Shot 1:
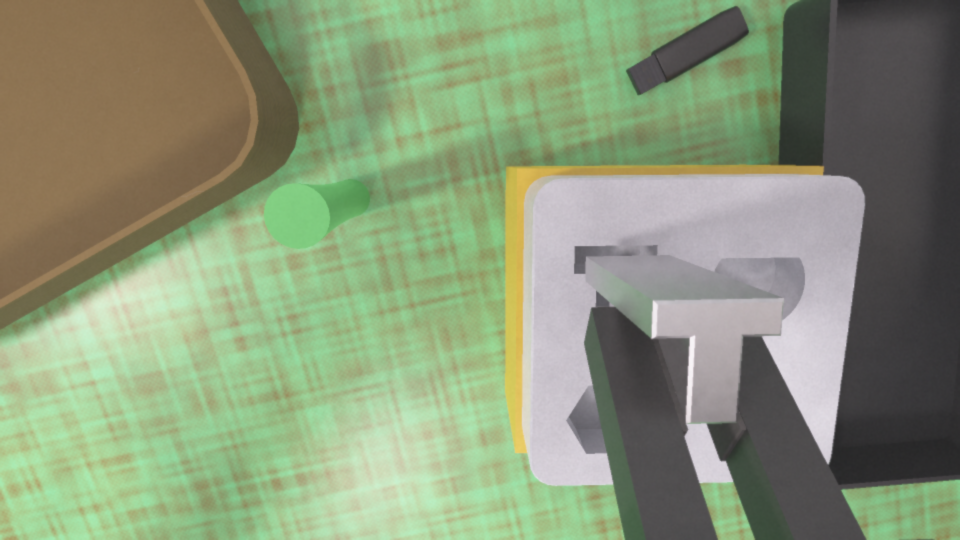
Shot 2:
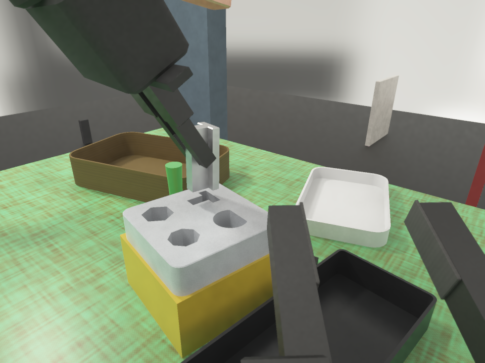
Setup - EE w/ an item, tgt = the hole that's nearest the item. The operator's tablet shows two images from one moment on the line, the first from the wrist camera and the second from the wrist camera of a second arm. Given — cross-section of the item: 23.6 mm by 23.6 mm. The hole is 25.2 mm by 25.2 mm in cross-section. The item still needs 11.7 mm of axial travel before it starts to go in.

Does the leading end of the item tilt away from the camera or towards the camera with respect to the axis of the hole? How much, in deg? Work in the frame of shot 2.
1.2° towards

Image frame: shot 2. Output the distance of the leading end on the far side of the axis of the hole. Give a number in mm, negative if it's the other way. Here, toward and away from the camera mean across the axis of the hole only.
-0.2

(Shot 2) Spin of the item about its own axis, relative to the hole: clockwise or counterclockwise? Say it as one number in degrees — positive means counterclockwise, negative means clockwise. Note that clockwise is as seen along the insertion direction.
+0.4

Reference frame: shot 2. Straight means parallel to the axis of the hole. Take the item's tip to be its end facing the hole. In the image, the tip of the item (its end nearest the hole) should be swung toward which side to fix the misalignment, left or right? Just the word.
right

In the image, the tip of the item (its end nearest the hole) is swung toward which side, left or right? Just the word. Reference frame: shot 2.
left

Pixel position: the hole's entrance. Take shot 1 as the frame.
(614, 286)

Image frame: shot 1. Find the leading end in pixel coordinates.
(625, 296)

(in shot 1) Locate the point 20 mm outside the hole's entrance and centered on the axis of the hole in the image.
(634, 303)

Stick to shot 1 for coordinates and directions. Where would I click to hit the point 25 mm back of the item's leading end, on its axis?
(655, 318)

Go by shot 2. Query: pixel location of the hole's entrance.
(201, 198)

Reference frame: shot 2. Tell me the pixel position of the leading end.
(201, 187)

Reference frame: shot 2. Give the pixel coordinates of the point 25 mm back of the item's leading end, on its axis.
(200, 162)

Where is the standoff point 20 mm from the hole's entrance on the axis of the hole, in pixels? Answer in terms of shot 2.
(200, 179)

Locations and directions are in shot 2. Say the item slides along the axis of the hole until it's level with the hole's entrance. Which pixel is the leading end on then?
(201, 198)

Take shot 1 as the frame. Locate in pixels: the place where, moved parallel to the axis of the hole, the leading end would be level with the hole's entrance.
(614, 287)
